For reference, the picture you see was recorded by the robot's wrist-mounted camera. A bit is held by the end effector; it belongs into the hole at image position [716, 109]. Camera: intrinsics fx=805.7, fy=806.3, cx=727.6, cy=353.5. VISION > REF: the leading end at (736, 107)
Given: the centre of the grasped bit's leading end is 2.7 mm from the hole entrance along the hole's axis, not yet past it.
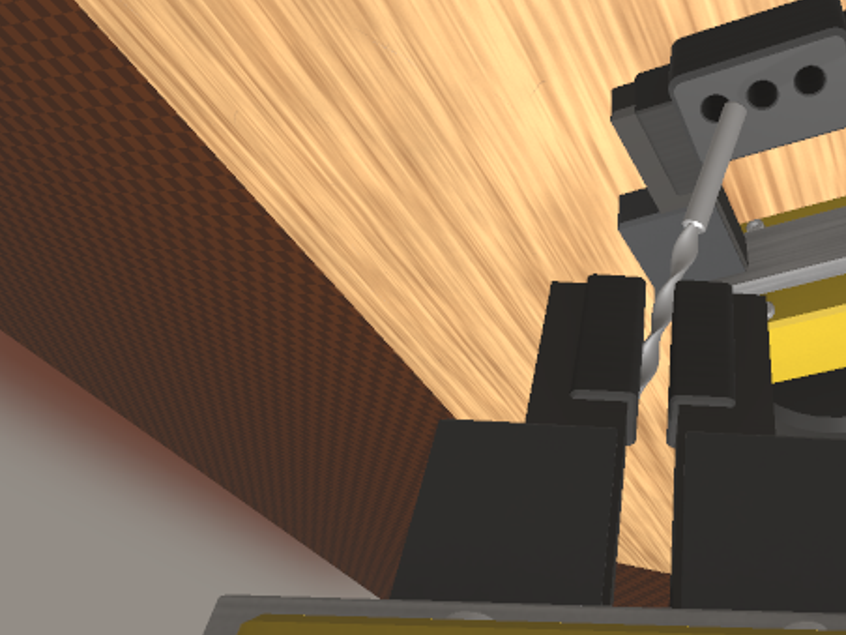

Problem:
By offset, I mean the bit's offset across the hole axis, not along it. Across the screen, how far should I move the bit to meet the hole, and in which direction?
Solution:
3.7 mm to the left
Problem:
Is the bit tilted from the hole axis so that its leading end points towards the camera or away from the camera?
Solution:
Towards
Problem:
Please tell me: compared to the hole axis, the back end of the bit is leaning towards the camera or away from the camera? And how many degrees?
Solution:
Away, 25°
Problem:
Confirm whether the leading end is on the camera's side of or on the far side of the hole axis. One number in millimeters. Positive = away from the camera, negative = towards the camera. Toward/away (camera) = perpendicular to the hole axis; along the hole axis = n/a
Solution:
-1.8
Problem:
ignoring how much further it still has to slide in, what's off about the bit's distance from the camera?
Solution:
it's too close
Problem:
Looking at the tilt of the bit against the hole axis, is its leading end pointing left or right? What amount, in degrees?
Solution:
Right, 19°
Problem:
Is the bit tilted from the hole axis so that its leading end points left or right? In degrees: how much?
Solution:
Right, 19°
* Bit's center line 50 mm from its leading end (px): (648, 354)
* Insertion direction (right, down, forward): [-0.02, -0.73, 0.68]
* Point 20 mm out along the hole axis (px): (717, 169)
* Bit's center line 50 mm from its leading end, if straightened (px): (744, 290)
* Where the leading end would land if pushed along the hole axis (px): (735, 99)
